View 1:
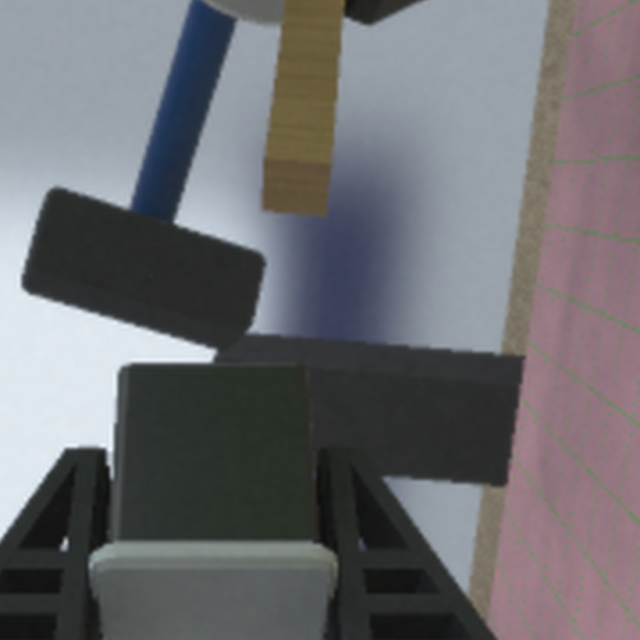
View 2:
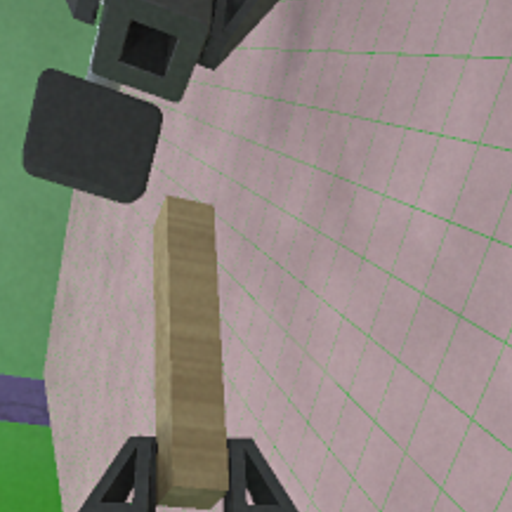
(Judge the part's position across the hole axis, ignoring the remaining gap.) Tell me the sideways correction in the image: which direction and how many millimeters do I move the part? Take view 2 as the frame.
Left, 11.1 mm
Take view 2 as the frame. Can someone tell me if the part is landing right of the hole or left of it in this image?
It's landing right of it.
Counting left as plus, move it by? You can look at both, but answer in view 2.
11.1 mm
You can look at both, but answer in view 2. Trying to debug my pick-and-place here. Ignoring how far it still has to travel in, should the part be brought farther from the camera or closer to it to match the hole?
Closer
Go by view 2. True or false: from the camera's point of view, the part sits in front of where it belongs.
False
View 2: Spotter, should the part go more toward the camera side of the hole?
Yes
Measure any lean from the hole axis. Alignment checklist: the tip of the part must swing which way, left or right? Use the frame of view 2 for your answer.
right
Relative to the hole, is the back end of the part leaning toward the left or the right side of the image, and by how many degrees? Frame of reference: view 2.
Toward the right side, 6.4 degrees
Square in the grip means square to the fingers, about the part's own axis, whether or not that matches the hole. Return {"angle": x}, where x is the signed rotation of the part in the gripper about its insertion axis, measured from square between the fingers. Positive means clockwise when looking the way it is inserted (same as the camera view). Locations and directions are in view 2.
{"angle": 18.1}
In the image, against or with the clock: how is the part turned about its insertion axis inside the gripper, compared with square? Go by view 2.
with the clock
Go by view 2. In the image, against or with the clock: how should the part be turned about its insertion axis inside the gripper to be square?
against the clock
